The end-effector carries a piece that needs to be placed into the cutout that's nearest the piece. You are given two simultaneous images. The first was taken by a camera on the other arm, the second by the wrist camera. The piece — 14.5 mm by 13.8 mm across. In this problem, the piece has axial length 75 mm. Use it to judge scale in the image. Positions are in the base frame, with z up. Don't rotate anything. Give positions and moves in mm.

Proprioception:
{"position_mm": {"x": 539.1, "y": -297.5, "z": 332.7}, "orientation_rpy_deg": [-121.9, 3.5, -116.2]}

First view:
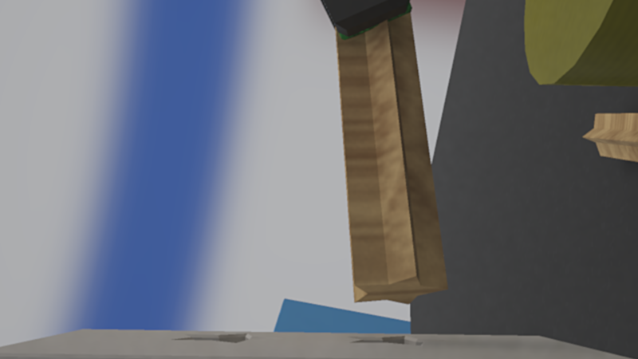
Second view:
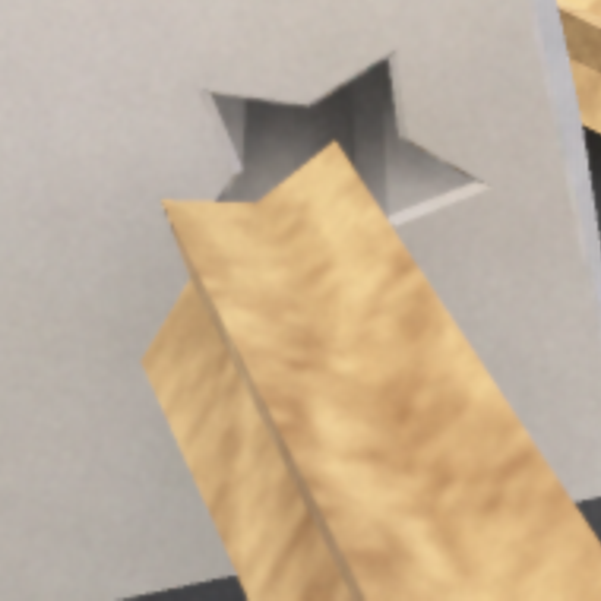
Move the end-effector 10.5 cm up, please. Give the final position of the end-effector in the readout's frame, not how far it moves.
{"x": 539.1, "y": -297.5, "z": 437.7}
